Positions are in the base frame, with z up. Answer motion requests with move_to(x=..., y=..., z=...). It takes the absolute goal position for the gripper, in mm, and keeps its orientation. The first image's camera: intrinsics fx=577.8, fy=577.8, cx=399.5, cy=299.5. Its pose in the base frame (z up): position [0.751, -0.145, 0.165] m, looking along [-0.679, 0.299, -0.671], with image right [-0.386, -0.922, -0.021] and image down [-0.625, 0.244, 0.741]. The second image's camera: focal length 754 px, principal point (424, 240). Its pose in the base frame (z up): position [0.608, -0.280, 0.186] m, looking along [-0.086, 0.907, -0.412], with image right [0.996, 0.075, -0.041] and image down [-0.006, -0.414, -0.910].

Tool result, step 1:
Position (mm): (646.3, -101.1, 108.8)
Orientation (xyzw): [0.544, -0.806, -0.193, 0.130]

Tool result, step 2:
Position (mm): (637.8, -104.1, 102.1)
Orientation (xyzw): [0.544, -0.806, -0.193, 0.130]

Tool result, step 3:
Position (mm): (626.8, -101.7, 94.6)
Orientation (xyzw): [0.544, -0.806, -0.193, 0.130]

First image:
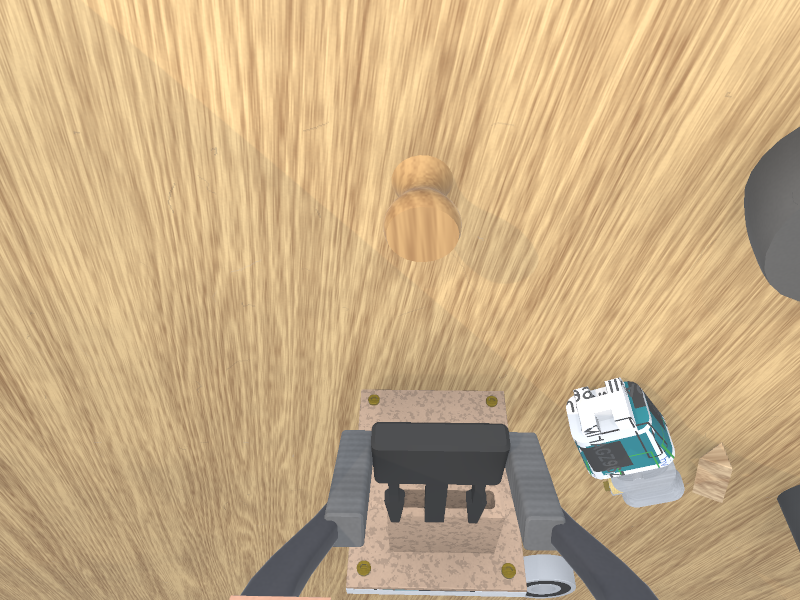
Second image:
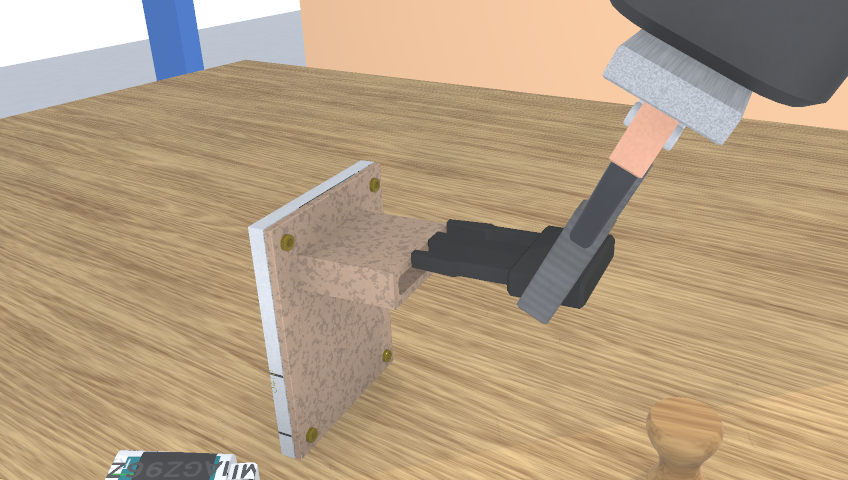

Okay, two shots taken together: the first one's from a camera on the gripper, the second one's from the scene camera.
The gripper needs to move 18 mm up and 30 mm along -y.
move_to(x=626.8, y=-131.7, z=112.6)
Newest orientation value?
[0.544, -0.806, -0.193, 0.130]
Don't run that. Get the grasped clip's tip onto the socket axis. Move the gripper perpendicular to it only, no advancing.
move_to(x=625.4, y=-105.1, z=89.1)
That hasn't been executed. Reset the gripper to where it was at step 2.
move_to(x=637.8, y=-104.1, z=102.1)
